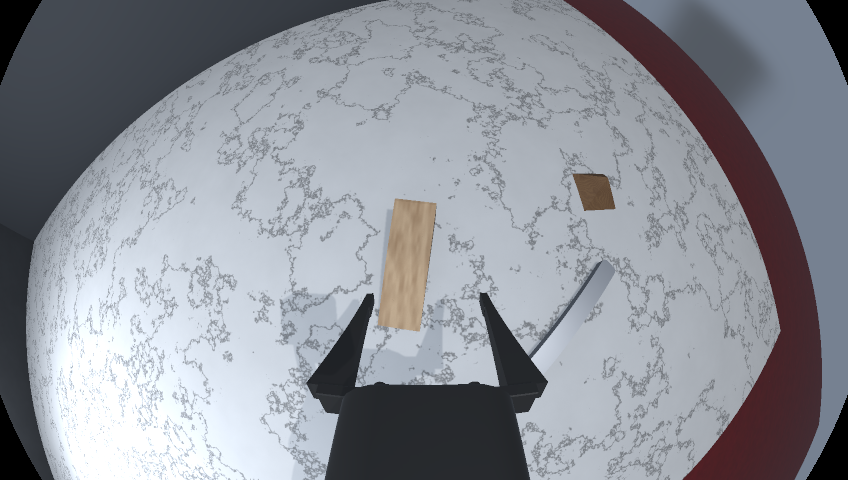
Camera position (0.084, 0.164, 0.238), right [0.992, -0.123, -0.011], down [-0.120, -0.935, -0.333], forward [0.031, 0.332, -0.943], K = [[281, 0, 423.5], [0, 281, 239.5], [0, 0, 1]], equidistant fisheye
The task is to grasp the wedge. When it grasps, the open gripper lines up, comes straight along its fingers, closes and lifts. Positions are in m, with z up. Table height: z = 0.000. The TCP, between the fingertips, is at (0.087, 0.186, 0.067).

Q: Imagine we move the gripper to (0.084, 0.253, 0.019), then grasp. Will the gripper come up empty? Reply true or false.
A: false

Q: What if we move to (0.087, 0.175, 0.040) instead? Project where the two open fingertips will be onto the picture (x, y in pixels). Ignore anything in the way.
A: (382, 318) and (475, 317)

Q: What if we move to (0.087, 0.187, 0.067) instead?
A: (374, 297) and (479, 296)

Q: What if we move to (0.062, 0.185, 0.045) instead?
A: (345, 307) and (438, 308)

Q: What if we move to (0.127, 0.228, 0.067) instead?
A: (429, 227) and (524, 227)

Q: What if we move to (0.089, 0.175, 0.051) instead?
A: (383, 317) and (481, 316)

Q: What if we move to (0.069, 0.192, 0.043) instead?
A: (354, 297) and (447, 297)

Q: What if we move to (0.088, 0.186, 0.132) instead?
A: (345, 274) and (509, 273)

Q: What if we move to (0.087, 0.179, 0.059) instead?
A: (377, 309) and (479, 309)
